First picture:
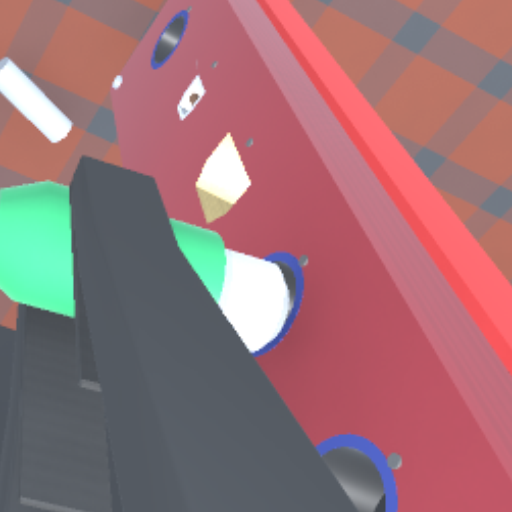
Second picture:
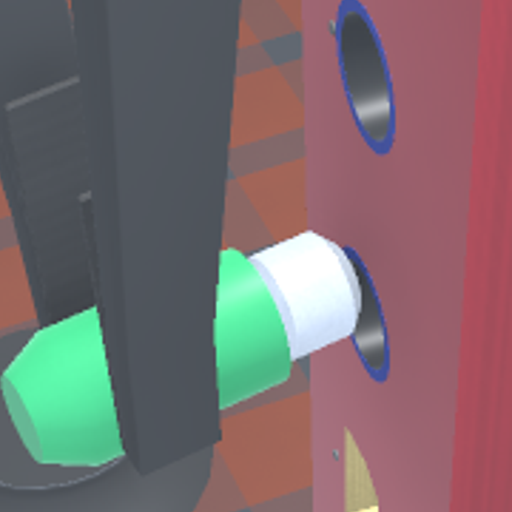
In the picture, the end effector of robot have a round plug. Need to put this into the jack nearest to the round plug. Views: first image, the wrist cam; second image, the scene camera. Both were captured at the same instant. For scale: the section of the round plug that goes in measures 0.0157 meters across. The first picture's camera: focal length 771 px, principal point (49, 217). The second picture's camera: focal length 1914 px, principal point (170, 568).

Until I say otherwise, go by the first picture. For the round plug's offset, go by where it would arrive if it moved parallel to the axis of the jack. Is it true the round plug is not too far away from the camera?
Yes

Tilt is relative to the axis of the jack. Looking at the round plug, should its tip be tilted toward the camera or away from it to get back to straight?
away

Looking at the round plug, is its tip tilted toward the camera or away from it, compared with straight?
toward

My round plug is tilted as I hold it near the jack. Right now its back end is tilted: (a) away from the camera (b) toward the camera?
a

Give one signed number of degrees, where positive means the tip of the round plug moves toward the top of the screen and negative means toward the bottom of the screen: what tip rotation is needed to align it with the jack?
-7.8
